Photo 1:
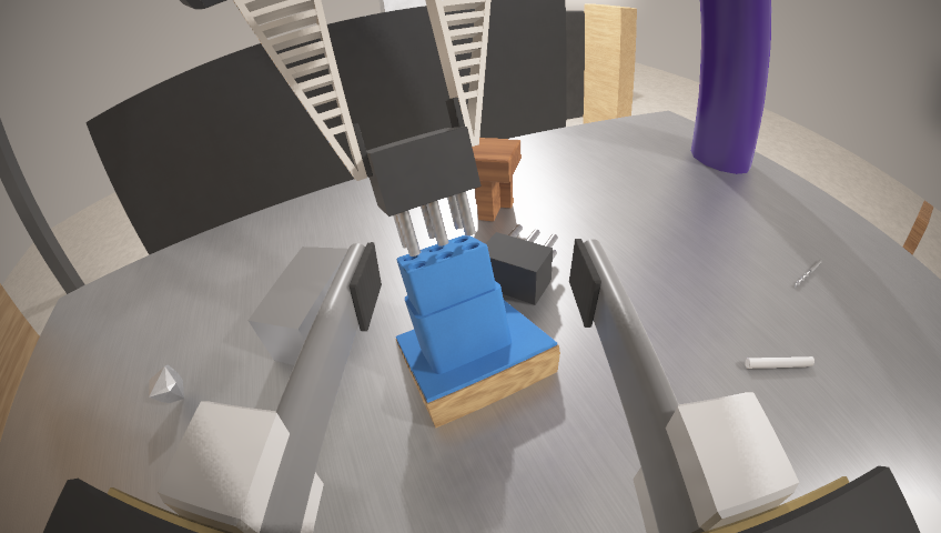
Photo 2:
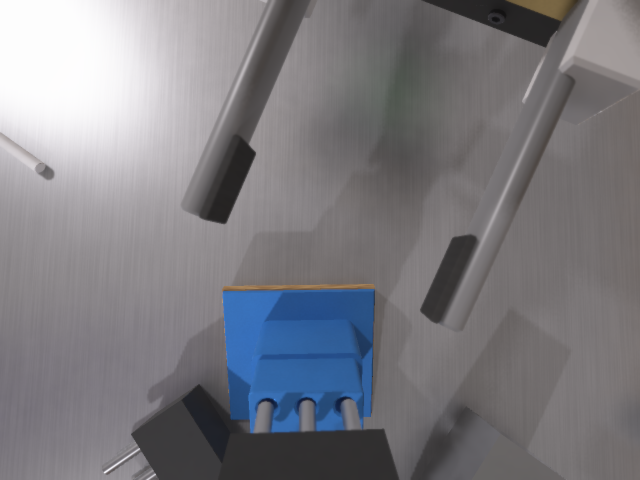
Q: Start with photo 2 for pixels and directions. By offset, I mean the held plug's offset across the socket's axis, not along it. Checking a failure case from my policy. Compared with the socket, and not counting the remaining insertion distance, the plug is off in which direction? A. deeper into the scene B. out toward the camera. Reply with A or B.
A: B
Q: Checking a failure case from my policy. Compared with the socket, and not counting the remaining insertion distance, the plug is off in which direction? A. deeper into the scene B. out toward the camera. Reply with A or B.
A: B
